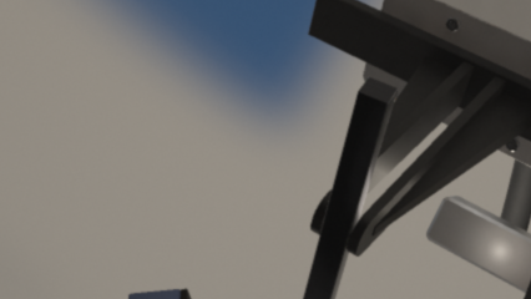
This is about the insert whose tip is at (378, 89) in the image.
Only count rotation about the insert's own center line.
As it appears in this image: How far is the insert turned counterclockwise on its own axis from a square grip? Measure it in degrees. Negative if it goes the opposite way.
9
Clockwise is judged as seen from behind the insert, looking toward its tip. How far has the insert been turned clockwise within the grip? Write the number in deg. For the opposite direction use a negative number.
9
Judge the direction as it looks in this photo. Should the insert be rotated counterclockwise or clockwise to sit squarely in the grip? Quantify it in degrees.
9° clockwise
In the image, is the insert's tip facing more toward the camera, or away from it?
toward
